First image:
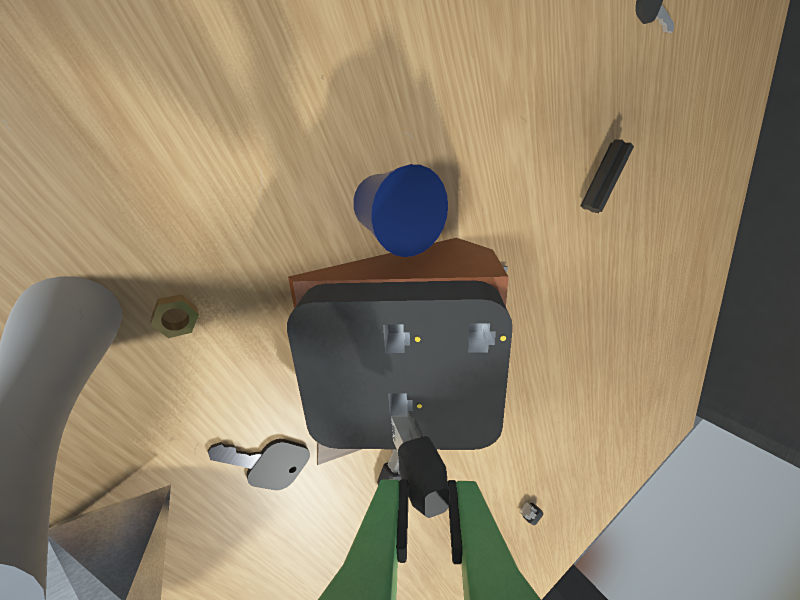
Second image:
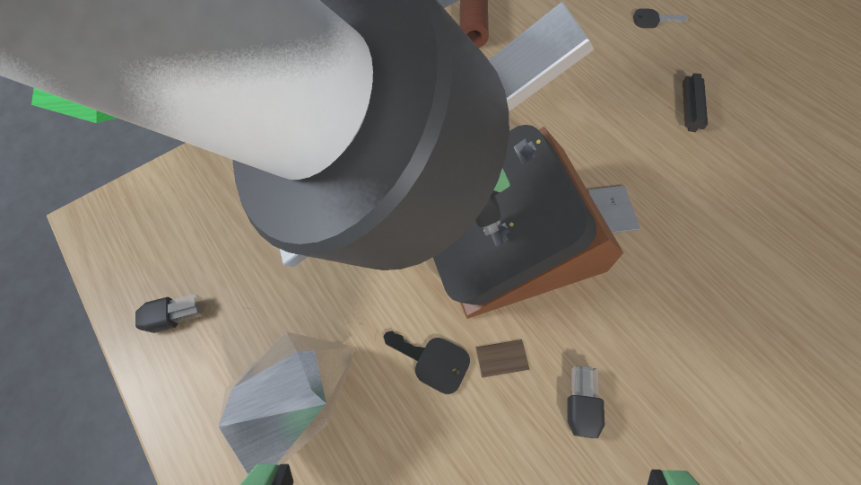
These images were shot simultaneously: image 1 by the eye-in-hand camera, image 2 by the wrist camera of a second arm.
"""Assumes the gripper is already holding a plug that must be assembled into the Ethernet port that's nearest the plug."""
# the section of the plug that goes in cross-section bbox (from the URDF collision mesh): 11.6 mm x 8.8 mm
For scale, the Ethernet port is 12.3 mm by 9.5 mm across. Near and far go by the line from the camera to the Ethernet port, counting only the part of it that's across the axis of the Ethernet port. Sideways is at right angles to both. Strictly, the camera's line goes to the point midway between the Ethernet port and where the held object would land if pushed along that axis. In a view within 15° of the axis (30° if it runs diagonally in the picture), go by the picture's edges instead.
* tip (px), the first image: (400, 425)
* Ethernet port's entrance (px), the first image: (398, 405)
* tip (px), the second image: (488, 223)
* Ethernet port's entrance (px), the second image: (497, 233)
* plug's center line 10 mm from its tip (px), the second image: (485, 214)
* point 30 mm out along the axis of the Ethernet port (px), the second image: (469, 218)
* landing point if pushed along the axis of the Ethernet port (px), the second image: (499, 229)
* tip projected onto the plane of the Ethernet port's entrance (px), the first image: (401, 402)
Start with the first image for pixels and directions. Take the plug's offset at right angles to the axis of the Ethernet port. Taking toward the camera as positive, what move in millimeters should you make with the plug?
-2 mm
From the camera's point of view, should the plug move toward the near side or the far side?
Toward the far side.
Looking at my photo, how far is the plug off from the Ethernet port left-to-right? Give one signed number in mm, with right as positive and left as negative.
+1 mm
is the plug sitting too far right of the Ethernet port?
yes
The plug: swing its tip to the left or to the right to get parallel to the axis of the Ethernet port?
right
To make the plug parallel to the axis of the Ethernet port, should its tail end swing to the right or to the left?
left
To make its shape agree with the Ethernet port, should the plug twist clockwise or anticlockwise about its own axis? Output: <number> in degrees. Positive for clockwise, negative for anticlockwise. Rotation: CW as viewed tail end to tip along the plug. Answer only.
0
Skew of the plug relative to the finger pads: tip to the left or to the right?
left
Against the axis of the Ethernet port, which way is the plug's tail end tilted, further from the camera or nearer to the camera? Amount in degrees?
3° nearer
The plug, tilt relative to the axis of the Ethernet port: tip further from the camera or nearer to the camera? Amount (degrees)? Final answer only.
3° further
